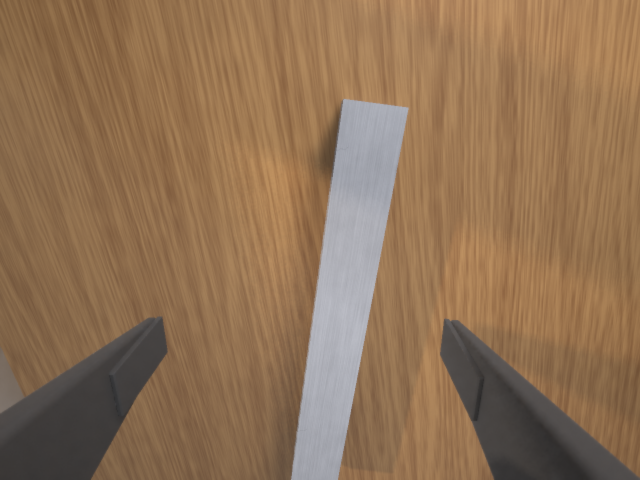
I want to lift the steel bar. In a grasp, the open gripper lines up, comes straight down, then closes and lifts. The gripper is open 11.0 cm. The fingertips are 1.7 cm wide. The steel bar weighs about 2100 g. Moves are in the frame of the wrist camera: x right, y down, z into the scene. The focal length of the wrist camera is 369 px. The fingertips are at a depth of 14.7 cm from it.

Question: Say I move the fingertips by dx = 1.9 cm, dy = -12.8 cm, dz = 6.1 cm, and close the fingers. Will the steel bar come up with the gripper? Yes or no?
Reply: No

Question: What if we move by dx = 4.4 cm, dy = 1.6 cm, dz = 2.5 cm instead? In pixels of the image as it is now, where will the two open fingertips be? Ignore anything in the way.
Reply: (282, 354) and (518, 357)

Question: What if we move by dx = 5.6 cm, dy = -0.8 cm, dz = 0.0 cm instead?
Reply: (305, 314) and (584, 317)
